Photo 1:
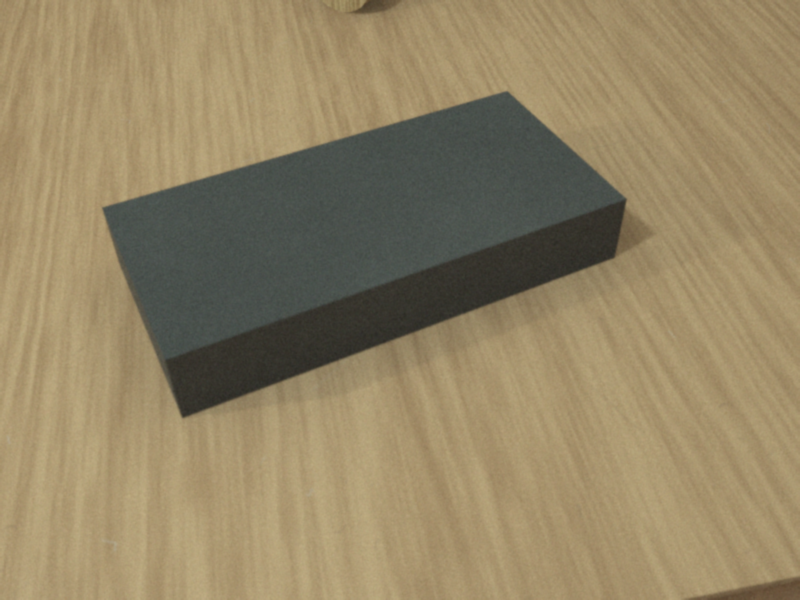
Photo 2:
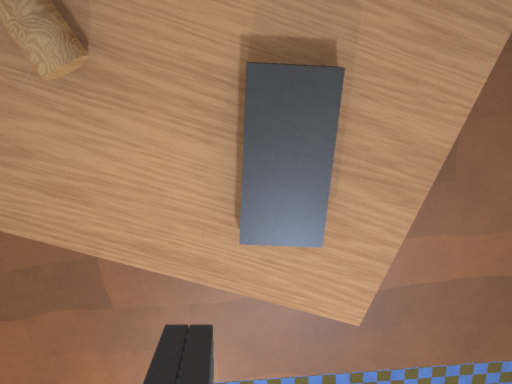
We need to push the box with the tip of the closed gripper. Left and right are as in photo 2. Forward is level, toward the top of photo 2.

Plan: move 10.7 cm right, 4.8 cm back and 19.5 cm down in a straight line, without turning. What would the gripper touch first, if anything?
Nothing
